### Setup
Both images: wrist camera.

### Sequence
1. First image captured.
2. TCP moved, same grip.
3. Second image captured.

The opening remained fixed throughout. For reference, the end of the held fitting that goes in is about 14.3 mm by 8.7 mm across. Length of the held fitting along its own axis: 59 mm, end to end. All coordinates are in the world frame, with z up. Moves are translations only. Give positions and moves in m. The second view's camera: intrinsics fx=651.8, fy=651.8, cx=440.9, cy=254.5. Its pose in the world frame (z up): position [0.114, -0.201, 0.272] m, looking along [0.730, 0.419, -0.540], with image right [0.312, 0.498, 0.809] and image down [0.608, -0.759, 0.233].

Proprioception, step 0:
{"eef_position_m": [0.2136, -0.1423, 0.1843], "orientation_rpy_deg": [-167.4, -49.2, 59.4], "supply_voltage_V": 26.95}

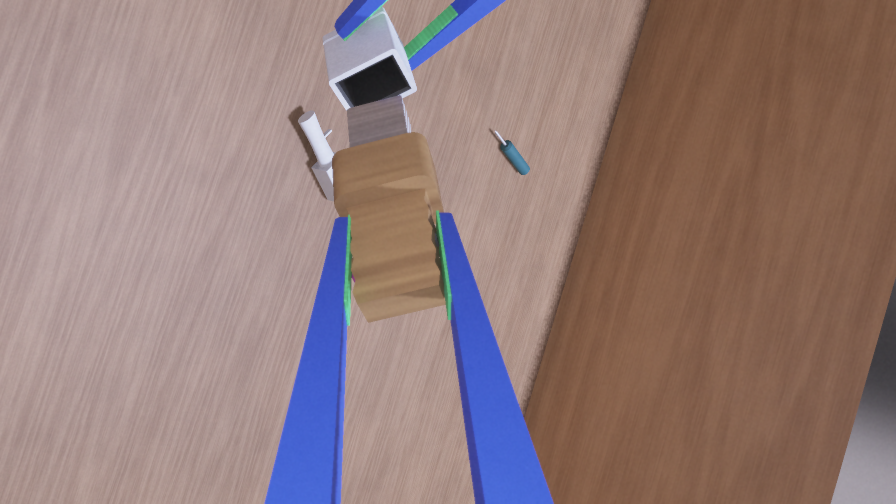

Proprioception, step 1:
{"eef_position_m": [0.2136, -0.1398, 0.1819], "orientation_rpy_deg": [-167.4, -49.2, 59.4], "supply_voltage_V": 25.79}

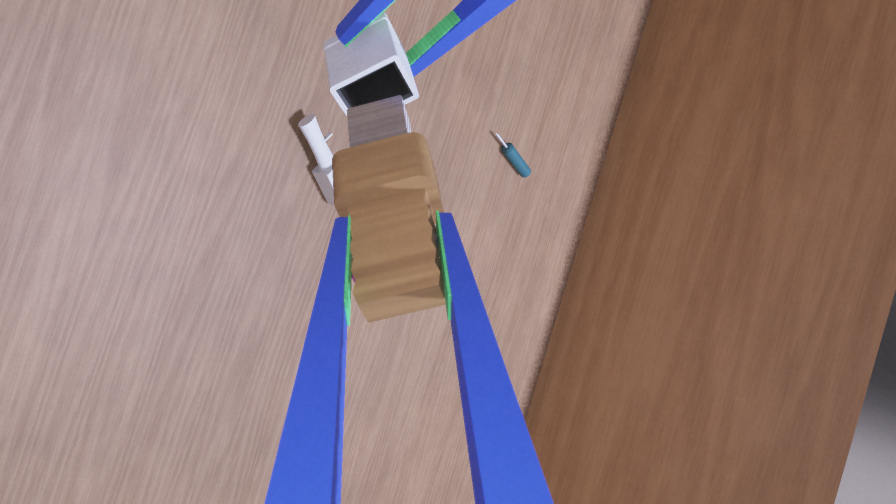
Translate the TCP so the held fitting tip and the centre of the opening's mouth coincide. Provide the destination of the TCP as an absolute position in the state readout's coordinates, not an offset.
[0.2154, -0.1306, 0.1733]
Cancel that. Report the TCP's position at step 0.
[0.2136, -0.1423, 0.1843]
